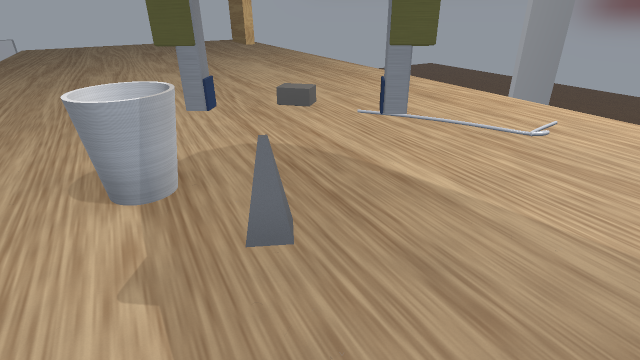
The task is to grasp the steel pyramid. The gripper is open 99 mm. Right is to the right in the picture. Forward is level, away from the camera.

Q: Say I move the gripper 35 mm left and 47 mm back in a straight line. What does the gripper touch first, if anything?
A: Nothing
